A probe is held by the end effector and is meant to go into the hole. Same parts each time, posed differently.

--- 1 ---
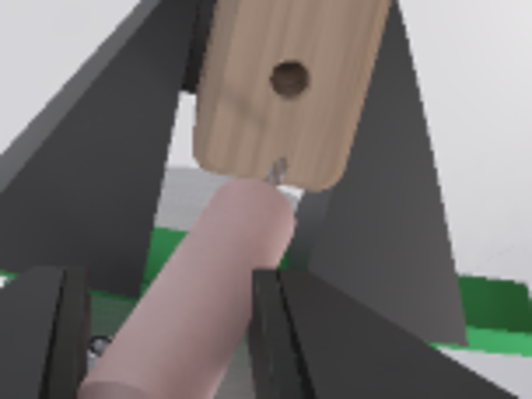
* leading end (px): (286, 156)
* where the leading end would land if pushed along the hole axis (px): (285, 148)
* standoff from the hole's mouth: 2.1 mm

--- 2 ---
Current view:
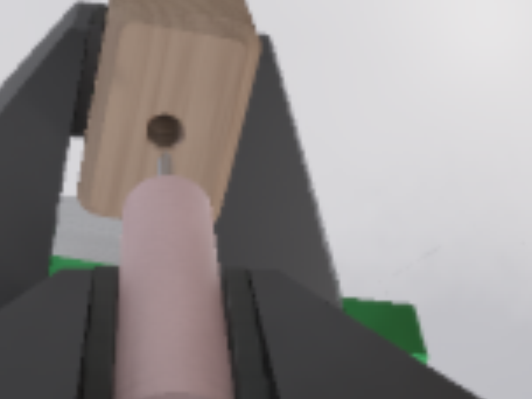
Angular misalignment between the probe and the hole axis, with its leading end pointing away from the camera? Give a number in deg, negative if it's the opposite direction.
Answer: 0
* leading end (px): (165, 151)
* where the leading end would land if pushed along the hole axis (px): (164, 132)
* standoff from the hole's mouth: 5.7 mm

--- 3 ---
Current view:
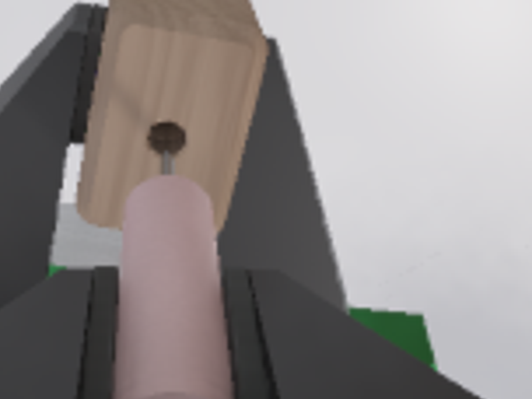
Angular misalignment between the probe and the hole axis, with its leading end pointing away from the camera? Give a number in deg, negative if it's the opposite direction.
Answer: 0
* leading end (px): (166, 151)
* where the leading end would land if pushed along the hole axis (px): (166, 148)
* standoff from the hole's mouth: 0.8 mm

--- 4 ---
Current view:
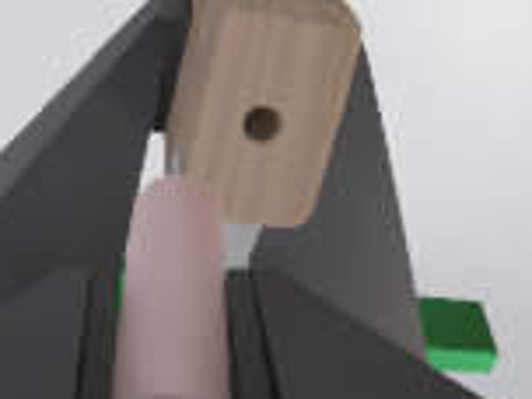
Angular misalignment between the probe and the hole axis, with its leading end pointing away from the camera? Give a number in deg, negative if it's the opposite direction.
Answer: 0
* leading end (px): (179, 149)
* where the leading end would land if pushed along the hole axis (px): (179, 147)
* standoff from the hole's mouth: 0.7 mm

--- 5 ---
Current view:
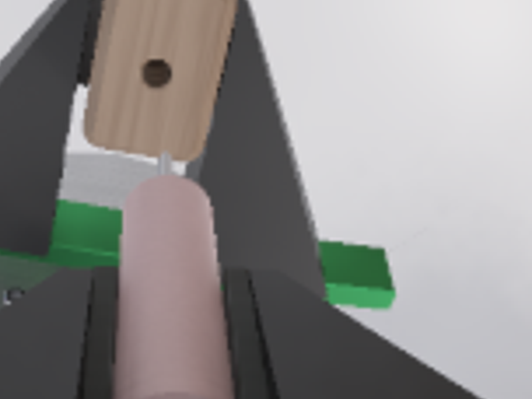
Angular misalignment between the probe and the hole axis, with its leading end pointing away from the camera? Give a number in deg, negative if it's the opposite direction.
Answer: 0
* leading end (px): (165, 151)
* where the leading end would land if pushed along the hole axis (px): (162, 70)
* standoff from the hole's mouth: 28.4 mm

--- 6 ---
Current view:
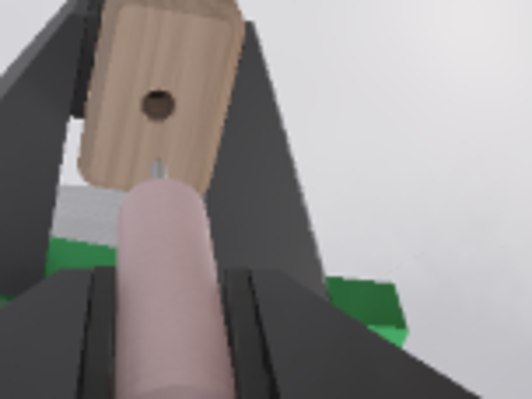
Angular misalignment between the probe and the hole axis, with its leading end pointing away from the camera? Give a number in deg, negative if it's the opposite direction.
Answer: 0
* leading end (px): (158, 158)
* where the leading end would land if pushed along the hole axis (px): (155, 108)
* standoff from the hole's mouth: 16.6 mm

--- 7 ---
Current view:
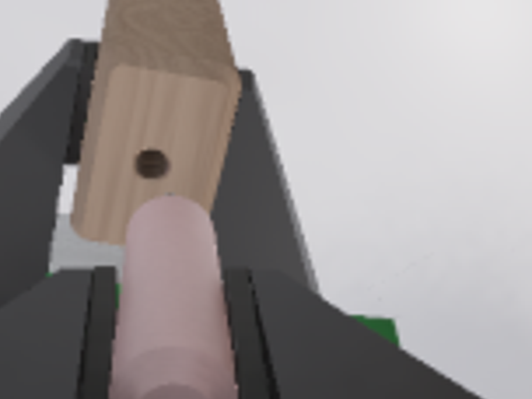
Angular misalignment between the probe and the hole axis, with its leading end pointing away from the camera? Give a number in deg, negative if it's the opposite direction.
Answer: 11
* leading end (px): (169, 192)
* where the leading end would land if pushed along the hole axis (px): (168, 151)
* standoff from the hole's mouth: 12.0 mm

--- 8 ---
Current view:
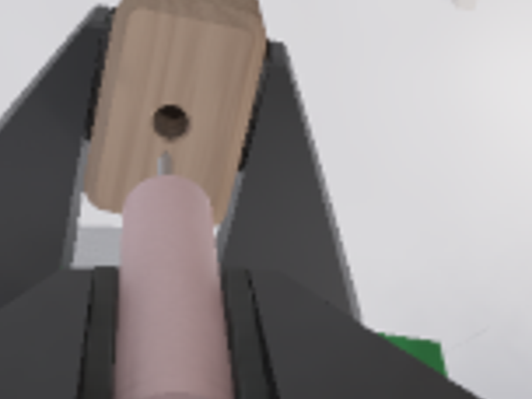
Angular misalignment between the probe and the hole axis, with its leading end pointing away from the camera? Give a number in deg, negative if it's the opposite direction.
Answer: -6
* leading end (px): (165, 151)
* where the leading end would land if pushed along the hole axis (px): (168, 135)
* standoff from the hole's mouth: 6.3 mm
